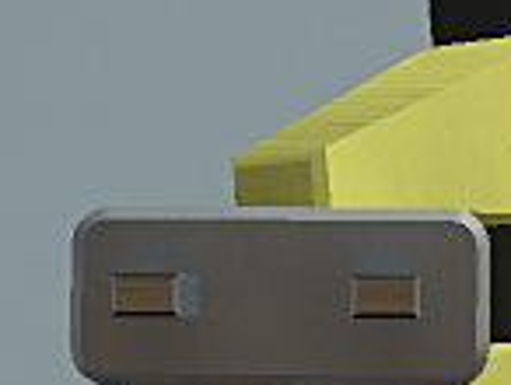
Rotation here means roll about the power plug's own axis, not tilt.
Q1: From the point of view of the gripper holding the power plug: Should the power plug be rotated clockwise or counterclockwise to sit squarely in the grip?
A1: Clockwise

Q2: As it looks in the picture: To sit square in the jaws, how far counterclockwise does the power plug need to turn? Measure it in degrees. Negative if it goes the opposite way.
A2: 6

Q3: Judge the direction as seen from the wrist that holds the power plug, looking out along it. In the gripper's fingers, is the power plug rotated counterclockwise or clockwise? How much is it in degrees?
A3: Counterclockwise, 6°
